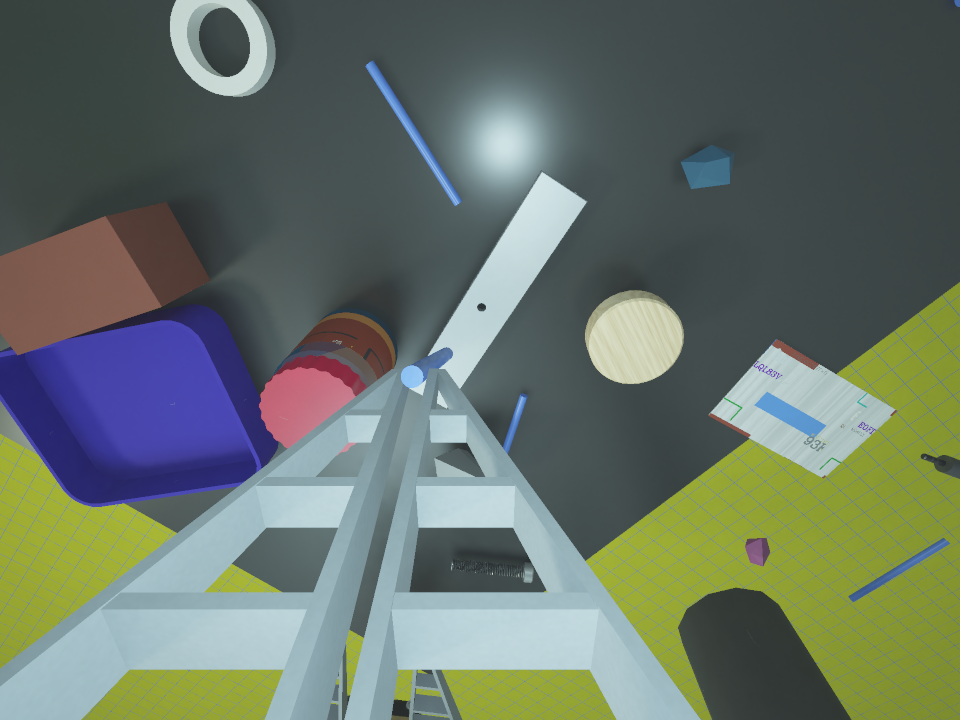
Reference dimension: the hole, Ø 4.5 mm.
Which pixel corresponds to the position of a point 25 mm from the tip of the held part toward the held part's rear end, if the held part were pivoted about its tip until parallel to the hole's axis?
(437, 391)
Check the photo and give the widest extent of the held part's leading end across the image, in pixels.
13
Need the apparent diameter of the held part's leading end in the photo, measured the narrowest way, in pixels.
13
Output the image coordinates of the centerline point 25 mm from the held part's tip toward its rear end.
(437, 359)
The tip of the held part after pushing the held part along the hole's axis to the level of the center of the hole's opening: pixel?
(465, 278)
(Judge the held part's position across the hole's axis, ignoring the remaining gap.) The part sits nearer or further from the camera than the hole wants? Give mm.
Nearer, 13 mm.
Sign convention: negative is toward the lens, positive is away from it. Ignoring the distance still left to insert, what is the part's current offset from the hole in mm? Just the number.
-13
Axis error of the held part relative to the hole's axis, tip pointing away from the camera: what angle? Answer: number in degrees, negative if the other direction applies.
21
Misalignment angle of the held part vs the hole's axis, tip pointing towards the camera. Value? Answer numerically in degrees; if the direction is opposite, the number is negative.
-21
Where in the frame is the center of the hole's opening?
(481, 307)
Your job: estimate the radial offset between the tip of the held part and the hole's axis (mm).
16
